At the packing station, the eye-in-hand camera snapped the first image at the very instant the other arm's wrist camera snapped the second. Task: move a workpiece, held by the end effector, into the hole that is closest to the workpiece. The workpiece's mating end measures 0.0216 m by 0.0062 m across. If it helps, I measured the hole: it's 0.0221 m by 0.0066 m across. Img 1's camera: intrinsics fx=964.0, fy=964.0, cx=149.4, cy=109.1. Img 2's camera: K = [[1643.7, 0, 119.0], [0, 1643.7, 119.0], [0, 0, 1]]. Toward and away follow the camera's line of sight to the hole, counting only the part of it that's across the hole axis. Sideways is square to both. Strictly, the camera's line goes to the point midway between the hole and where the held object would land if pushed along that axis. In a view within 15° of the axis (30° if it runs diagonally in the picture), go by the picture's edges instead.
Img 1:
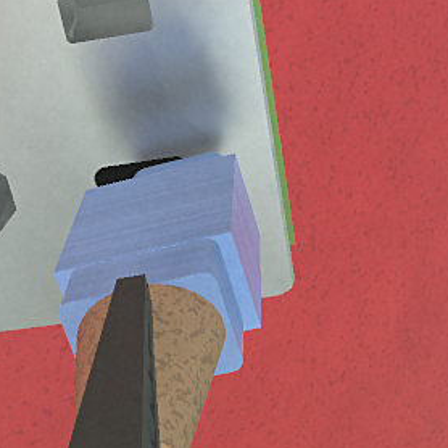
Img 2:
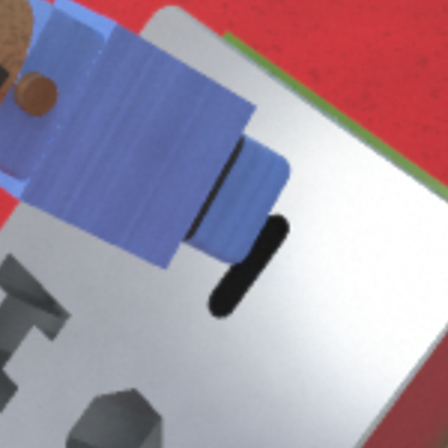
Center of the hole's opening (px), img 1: (142, 174)
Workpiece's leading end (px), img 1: (180, 172)
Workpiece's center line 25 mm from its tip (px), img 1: (170, 224)
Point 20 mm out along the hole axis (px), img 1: (138, 225)
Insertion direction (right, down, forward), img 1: [0.03, -0.47, 0.88]
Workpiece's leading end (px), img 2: (257, 211)
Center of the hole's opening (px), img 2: (248, 266)
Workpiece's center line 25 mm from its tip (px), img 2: (159, 159)
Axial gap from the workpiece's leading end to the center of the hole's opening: 4.5 mm
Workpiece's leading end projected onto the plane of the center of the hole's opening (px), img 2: (271, 220)
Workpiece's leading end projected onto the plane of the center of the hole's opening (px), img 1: (180, 161)
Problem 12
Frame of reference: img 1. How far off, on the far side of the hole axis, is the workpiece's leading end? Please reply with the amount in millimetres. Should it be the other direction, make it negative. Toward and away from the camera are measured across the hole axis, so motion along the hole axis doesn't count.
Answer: -3.7
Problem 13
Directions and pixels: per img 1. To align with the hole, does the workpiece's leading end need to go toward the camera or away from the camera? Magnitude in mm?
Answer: 3.7 mm away
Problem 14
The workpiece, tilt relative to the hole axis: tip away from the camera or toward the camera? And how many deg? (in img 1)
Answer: 7 degrees away
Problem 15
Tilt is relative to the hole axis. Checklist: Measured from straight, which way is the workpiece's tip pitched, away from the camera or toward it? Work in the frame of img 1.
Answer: The tip is pitched 7° away from the camera.
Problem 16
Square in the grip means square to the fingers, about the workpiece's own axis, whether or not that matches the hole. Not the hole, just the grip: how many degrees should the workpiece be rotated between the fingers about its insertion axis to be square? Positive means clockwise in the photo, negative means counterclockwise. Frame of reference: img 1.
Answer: 7°
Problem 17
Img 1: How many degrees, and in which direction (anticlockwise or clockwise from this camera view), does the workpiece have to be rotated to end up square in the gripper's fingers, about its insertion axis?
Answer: 7°, clockwise
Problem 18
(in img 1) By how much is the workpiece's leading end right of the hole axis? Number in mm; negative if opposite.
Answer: 8.5
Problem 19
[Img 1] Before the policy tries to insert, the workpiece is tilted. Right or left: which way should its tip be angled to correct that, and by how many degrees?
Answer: Left, 4 degrees
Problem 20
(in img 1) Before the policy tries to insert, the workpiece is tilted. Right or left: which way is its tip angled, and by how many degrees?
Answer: Right, 4 degrees
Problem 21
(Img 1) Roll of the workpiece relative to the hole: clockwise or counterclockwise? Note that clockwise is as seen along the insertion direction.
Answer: Counterclockwise
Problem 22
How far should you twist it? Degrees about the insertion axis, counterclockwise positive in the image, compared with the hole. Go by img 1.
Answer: -7
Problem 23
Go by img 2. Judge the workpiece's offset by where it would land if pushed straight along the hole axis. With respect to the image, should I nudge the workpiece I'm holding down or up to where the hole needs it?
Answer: down
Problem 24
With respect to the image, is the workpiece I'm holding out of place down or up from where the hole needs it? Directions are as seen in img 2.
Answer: up
